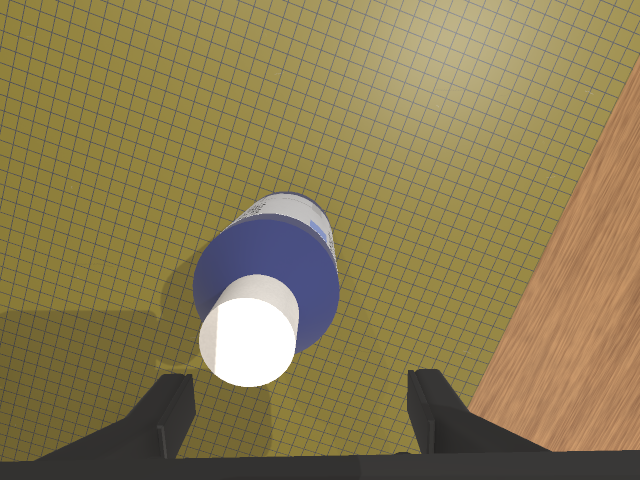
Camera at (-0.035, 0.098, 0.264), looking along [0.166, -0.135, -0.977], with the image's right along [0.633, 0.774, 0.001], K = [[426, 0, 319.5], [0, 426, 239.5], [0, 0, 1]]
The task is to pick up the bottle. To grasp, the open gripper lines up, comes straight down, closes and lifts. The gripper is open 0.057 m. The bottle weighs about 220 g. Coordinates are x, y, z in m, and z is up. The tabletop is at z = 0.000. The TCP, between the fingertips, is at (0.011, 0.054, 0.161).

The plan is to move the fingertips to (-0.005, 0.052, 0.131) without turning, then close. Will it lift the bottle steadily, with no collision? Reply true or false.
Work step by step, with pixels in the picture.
Open fingertips: (182, 309) and (353, 306)
Their height above the table: 0.131 m
Way in: clear.
The fingers overlap it by 0.019 m from their tips.
Width at the pads: 0.027 m
Once gripped, the pads press on it head-on.
Weight: about 220 g
Center of mass: (276, 263), 0.003 m horizontally from the middle of where it's gripped
The pads can hold that.
Answer: true

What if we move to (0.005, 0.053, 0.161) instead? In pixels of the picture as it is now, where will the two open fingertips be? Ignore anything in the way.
(175, 378) and (389, 374)

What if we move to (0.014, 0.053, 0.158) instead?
(203, 397) and (409, 393)

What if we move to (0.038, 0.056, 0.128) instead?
(277, 391) and (438, 387)

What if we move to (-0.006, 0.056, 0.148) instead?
(173, 322) and (369, 319)

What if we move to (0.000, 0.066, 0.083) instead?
(248, 259) and (377, 257)

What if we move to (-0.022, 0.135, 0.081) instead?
(339, 116) and (477, 113)
